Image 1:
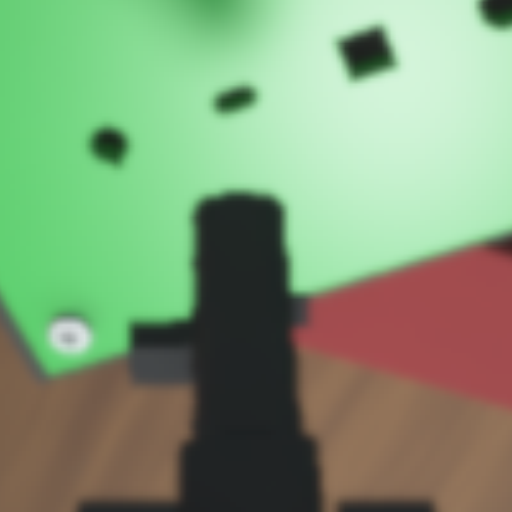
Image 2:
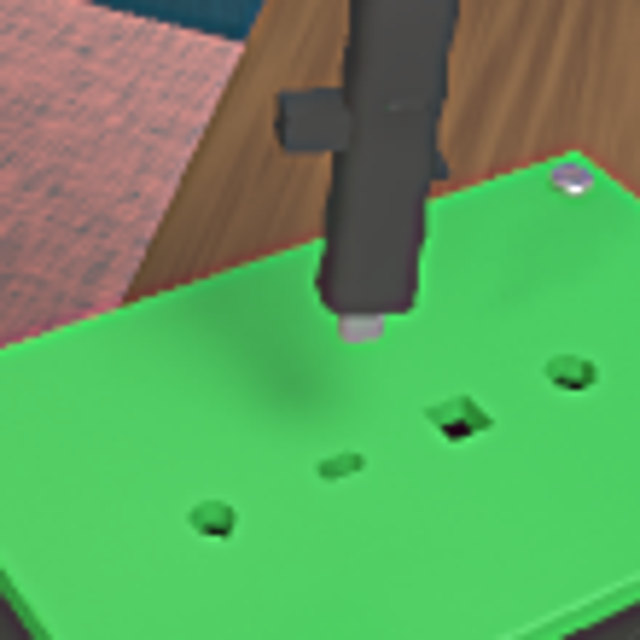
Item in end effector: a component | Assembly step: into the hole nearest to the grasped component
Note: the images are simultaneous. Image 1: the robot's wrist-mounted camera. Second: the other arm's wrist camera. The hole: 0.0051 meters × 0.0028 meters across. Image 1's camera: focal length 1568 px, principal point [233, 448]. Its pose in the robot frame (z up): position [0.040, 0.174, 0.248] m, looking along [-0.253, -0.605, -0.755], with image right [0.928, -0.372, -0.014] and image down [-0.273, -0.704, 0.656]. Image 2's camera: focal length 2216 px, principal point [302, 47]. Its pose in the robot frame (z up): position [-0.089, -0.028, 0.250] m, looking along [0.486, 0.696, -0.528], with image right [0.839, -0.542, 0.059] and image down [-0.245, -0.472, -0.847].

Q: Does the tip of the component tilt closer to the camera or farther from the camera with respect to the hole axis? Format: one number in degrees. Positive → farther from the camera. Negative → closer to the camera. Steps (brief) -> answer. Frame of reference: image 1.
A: If it were straight, the component would be seen about 32° from end-on
It's seen about 31° from end-on
Its rear end leans 32 - 31 = 1° closer to the camera, so its tip points farther from the camera
=> 1
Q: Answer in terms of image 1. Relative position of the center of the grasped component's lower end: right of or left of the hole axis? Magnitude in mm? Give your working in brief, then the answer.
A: Tip at [237, 197], hole at [235, 100]
Gap along the axis ≈ 17.0 mm
Pushed straight in, it lands at [239, 109]
Its miss has a component of 4.9 px right
Scale that way ≈ 9.65 px/mm
Offset = 4.9 / 9.65 = 0.5 mm
=> right, 0.5 mm
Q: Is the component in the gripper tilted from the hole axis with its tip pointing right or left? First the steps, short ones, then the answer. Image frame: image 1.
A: Tip at [237, 197]
30 mm back along its center line: [246, 392]
If it were straight, that would be at [233, 394]
The difference has a component of 12.5 px right
At about 12.32 px/mm, that's 12.5 / 12.32 = 1.0 mm
Its rear end leans asin(1.0 / 30) = 2° that way, so its tip points left
=> left
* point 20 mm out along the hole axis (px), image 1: [232, 204]
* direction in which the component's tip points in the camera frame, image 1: [-0.02, -0.65, 0.76]
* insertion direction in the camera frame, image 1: [0.01, -0.66, 0.75]
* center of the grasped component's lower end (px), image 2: [359, 335]
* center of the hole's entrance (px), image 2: [339, 465]
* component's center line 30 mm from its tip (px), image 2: [396, 60]
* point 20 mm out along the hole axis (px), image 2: [354, 303]
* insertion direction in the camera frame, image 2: [-0.06, 0.85, 0.53]
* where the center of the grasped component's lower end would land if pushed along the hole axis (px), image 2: [347, 472]
